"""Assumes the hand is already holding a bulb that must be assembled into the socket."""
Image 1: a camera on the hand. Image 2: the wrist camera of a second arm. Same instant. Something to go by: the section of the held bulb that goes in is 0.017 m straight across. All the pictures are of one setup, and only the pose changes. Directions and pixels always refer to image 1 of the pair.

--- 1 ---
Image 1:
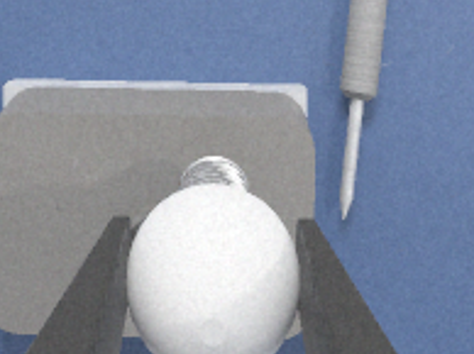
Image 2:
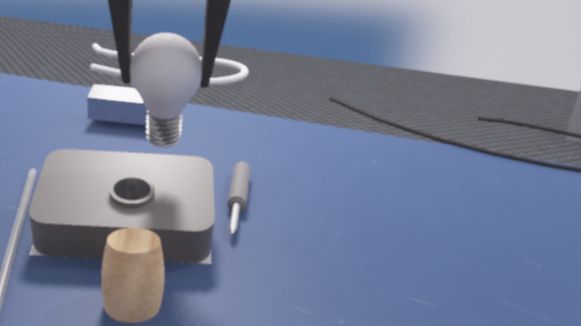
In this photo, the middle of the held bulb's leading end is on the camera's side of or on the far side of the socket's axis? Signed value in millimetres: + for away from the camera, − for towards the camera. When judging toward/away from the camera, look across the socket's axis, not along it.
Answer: -23.9
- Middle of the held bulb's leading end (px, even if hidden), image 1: (213, 189)
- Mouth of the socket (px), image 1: (159, 251)

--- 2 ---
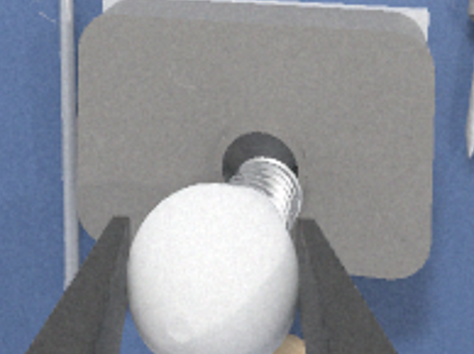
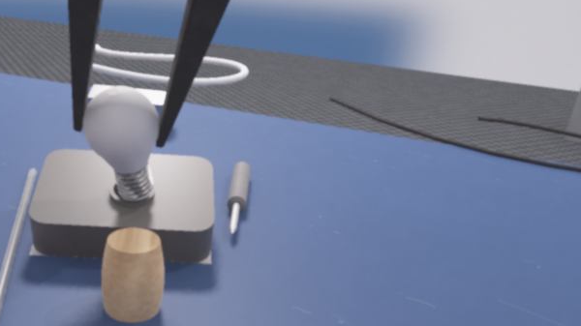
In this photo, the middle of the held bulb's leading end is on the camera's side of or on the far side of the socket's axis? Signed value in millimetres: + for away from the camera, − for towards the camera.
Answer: 3.3
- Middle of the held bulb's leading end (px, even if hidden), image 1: (268, 190)
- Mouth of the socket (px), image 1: (259, 169)

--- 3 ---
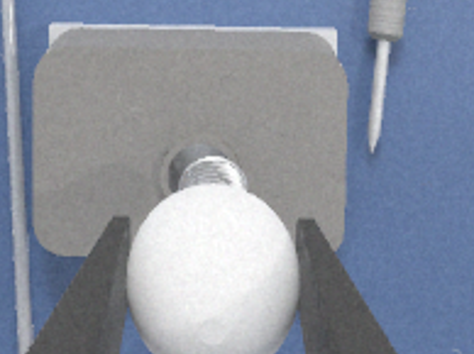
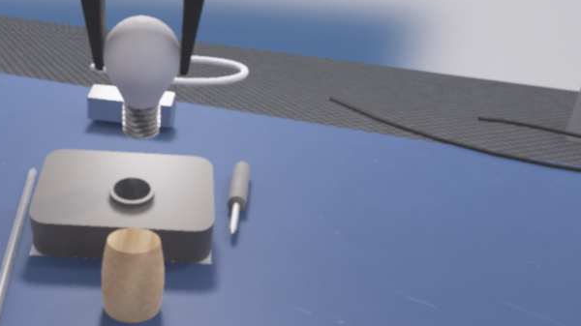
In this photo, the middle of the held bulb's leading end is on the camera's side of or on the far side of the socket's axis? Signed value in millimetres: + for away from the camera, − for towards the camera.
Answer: -9.4
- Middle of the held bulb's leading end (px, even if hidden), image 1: (213, 189)
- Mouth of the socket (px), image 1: (200, 177)

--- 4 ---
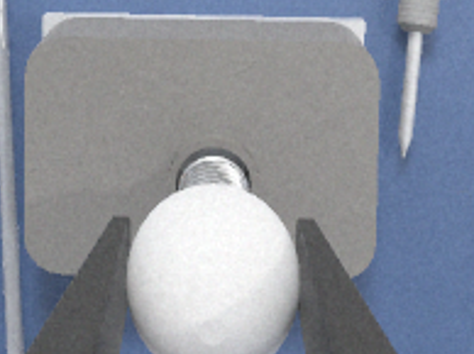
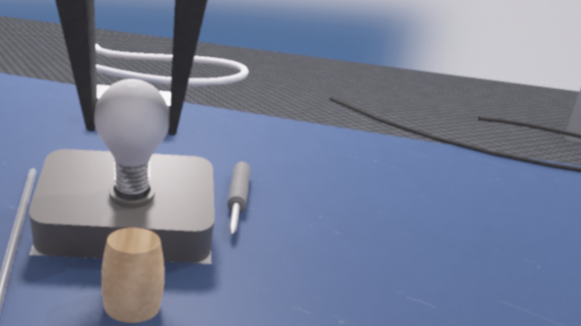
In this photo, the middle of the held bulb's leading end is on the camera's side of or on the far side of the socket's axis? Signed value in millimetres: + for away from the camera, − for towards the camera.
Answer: 0.0
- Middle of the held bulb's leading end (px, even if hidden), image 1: (213, 189)
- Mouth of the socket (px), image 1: (213, 184)

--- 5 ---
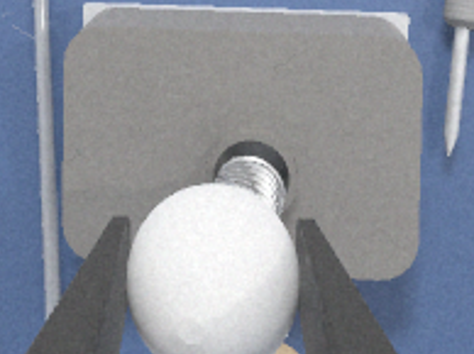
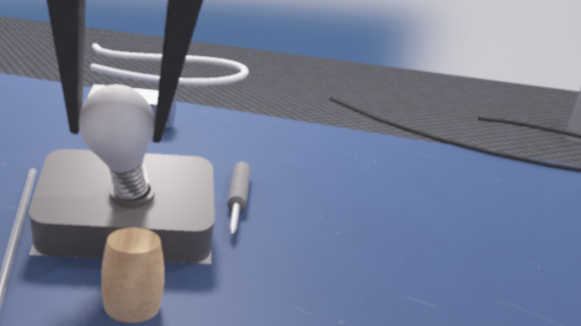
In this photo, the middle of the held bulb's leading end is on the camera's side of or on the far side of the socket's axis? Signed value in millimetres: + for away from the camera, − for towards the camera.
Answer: 2.0
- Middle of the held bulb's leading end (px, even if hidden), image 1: (250, 189)
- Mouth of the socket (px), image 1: (251, 178)

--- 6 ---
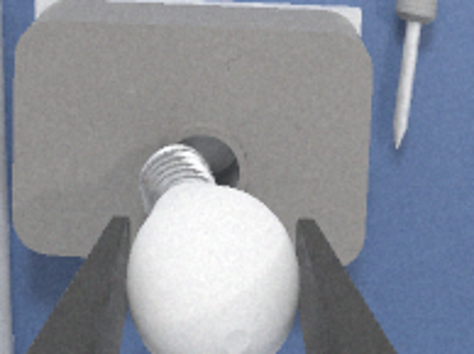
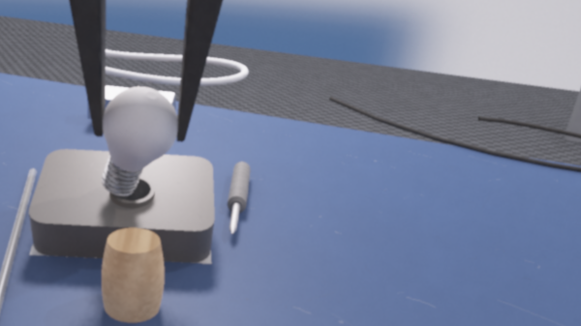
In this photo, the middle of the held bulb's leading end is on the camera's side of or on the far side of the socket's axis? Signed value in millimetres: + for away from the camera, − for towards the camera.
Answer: 0.9
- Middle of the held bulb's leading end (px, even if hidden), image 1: (173, 176)
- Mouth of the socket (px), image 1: (201, 171)
